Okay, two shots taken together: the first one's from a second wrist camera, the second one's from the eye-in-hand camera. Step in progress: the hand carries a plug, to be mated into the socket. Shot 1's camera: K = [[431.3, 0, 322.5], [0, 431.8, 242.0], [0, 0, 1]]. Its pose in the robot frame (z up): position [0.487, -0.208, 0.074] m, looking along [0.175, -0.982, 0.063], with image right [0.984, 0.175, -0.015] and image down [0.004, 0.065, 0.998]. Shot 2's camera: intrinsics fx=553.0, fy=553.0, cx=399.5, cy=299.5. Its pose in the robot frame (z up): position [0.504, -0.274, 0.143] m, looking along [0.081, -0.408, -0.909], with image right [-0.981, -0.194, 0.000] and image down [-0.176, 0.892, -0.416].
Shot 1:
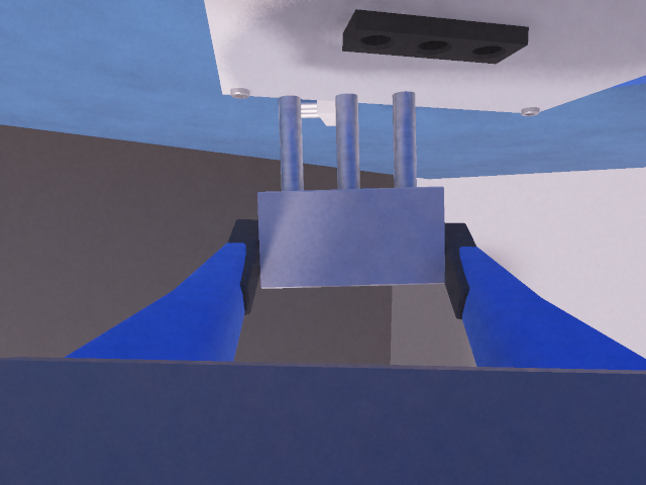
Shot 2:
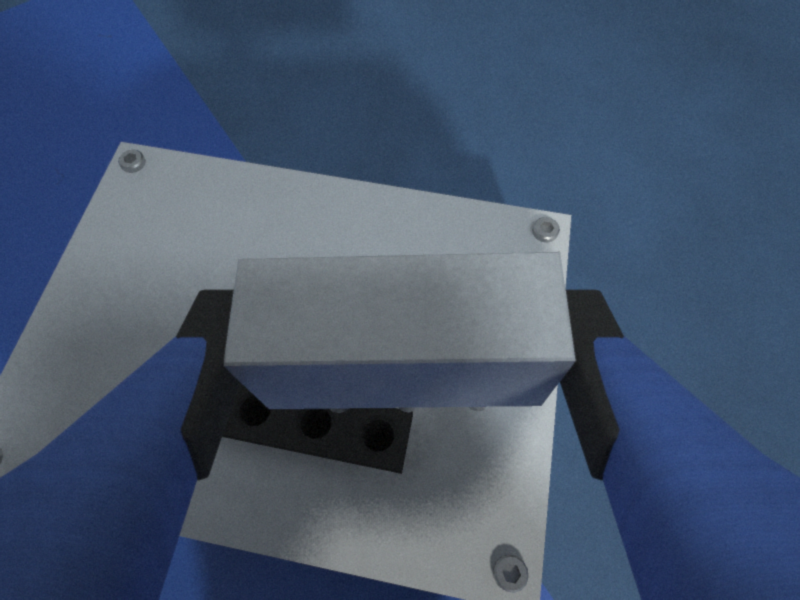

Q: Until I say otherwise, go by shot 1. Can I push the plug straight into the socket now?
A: Not yet. Swing the plug's tail end 3 deg left, pivoting on its leading end. Turn it 11 deg clockwise, as seen from its tail end. Move the plug 17 mm right. Then push it straight in.
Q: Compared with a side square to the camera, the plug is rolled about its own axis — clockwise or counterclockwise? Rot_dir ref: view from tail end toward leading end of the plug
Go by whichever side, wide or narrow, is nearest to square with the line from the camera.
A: Clockwise
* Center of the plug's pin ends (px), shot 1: (346, 96)
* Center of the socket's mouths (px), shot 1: (432, 48)
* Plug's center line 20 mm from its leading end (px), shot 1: (348, 192)
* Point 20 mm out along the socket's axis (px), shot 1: (429, 147)
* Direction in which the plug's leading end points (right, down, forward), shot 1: [-0.03, -1.00, -0.07]
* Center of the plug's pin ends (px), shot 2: (408, 398)
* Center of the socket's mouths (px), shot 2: (315, 422)
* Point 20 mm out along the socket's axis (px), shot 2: (297, 394)
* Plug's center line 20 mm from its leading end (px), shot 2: (403, 361)
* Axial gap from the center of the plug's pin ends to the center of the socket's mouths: 9 mm
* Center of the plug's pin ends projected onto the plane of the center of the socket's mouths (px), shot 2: (407, 411)
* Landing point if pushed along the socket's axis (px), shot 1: (347, 51)
